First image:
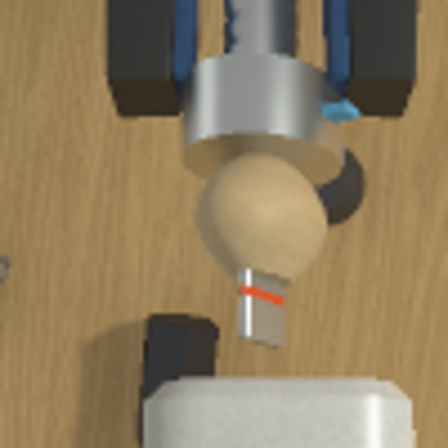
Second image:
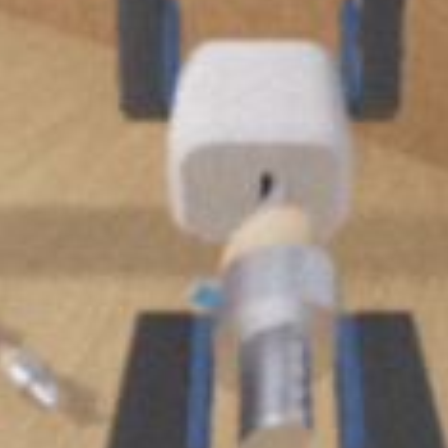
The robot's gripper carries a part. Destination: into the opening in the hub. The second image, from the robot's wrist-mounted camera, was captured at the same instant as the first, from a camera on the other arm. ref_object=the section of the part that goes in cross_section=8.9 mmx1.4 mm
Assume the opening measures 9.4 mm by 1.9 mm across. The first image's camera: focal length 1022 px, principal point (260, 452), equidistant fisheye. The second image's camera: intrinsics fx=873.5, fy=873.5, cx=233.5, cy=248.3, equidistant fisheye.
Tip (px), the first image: (262, 343)
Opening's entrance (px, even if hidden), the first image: (267, 390)
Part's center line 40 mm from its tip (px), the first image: (262, 24)
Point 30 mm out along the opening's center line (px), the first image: (267, 145)
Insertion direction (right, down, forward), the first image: [0.00, 1.00, -0.06]
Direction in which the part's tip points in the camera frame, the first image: [0.00, 1.00, -0.06]
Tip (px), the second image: (271, 198)
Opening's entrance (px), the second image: (267, 194)
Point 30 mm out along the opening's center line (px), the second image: (268, 333)
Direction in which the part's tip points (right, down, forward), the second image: [0.02, -0.68, 0.73]
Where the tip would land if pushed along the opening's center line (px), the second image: (270, 178)
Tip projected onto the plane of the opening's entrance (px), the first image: (262, 387)

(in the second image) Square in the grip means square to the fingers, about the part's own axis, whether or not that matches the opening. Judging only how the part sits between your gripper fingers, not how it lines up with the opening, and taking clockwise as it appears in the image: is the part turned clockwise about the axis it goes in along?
Yes

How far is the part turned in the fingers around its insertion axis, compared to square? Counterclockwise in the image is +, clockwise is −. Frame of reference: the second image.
-31°

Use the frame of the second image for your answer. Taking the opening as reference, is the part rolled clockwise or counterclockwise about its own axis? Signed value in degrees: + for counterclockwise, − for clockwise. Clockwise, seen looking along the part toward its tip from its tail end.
-31

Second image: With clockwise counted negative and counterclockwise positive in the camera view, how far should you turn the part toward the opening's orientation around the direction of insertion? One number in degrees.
+31°

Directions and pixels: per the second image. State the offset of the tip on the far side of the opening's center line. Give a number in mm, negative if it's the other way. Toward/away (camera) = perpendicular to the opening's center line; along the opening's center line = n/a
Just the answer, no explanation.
-3.3

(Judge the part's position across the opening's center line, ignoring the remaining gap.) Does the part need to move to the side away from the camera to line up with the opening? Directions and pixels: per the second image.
Yes

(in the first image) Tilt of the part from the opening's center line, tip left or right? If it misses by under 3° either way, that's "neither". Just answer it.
neither

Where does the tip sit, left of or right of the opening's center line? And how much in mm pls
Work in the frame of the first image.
Left, 0.6 mm

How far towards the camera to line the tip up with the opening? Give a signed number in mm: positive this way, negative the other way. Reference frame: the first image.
-3.3

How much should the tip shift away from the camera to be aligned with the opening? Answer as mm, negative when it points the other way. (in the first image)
3.3
